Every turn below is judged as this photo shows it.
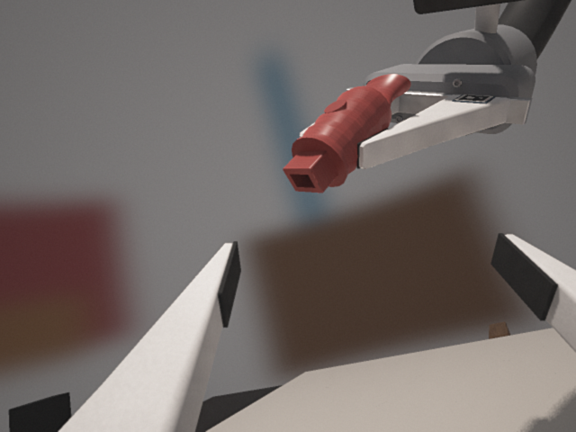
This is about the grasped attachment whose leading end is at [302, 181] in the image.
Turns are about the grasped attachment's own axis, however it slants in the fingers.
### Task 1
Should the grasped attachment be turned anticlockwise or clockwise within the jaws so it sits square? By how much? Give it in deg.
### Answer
14° clockwise
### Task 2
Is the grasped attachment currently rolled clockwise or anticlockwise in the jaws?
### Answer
Anticlockwise
